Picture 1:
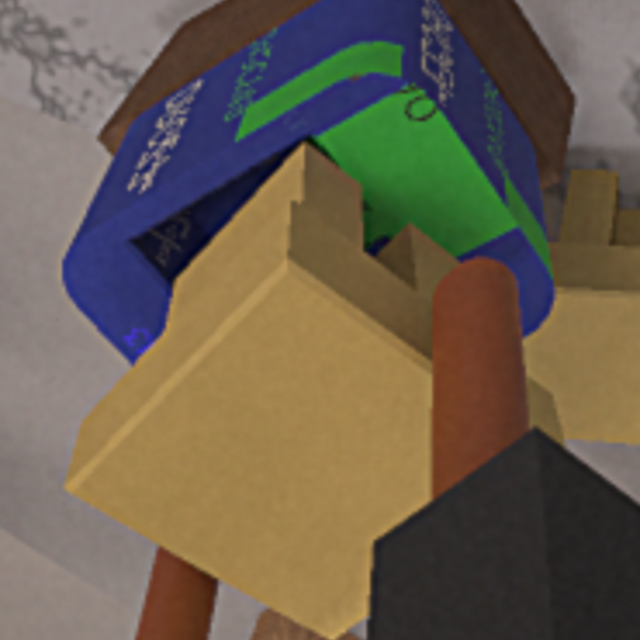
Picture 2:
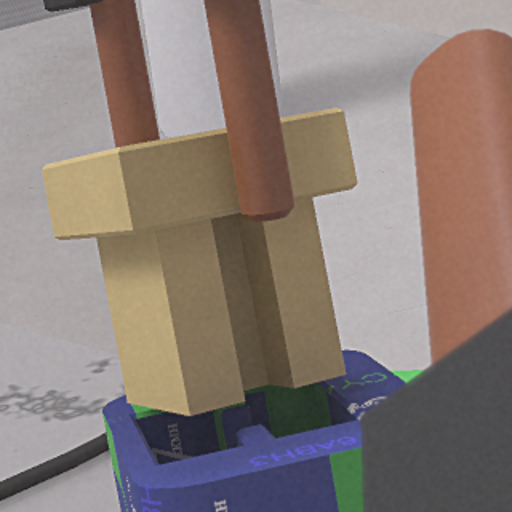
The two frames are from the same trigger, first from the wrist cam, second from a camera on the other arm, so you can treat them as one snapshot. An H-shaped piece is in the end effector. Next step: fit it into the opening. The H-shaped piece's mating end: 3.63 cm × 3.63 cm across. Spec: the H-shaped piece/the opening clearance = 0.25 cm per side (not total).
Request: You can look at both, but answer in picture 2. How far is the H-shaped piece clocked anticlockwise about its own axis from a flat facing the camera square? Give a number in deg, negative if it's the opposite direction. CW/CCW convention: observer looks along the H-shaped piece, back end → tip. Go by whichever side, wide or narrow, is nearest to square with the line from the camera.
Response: 22.9
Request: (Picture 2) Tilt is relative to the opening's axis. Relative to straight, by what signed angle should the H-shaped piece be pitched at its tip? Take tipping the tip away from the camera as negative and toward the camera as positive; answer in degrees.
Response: -5.4°
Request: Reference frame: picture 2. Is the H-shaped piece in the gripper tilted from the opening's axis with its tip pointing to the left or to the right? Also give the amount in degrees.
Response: right, 0.6°
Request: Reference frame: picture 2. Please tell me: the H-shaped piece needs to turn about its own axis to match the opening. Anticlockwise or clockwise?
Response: clockwise
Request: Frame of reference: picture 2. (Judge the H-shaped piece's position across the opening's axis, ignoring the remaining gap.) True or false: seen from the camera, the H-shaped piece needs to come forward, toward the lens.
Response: True
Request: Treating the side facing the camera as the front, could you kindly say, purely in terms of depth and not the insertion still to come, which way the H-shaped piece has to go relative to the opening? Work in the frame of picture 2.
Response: Toward the front
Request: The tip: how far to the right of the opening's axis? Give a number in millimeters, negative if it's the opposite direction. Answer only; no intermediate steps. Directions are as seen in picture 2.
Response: -0.7
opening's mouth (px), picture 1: (283, 274)
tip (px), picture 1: (317, 271)
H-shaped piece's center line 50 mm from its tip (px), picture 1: (313, 457)
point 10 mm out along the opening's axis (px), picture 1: (277, 307)
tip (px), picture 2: (233, 389)
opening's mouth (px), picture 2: (241, 416)
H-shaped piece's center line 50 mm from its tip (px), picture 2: (190, 161)
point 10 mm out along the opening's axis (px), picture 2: (233, 370)
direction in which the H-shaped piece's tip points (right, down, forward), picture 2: [0.19, 0.98, -0.01]
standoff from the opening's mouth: 4.1 mm
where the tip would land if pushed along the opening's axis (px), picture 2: (237, 407)
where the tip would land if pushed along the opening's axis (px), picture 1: (319, 258)
